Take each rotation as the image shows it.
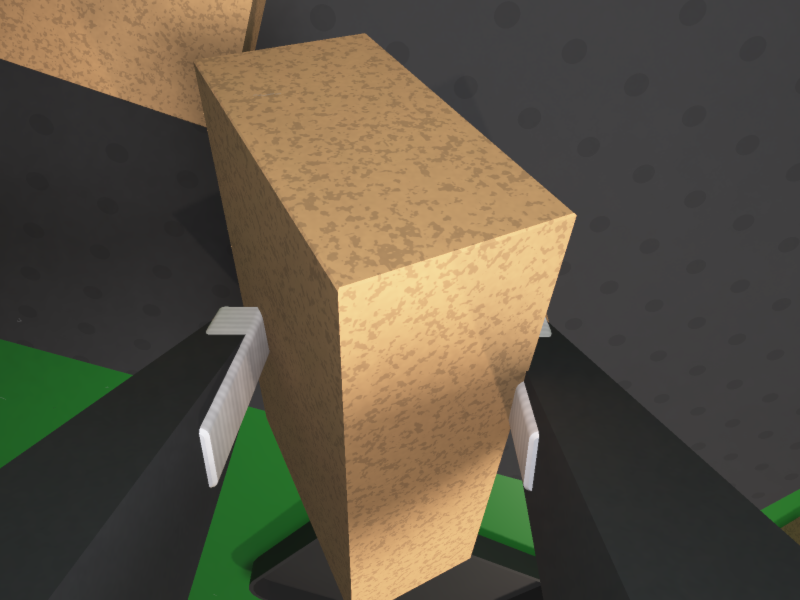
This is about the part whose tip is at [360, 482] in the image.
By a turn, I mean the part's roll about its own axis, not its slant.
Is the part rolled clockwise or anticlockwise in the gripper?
Anticlockwise

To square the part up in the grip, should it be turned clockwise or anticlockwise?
Clockwise
